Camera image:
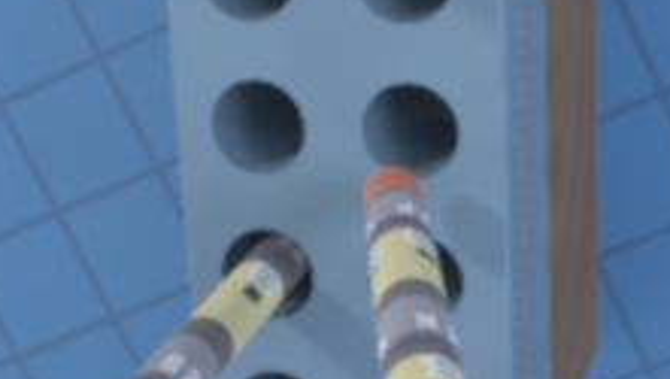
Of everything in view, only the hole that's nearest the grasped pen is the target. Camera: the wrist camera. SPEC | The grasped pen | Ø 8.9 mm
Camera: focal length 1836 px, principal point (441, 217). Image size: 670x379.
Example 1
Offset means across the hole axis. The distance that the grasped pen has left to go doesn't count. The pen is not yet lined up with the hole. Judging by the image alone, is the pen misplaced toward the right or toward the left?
Toward the left
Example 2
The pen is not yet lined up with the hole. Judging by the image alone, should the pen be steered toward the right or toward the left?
Toward the right
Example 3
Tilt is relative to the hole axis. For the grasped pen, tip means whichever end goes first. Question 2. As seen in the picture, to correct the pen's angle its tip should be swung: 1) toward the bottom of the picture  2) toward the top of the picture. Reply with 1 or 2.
2
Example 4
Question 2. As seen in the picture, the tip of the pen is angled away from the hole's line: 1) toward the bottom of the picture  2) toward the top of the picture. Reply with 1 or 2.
1
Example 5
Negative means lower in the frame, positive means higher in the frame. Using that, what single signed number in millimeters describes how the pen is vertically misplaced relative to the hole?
-8 mm
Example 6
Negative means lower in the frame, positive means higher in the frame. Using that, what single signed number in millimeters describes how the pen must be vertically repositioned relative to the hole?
+8 mm
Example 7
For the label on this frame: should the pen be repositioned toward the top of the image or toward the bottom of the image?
Top
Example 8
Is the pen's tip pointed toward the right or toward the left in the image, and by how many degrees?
Toward the left, 16.2°
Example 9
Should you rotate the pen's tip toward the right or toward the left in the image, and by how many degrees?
Toward the right, 16.2°
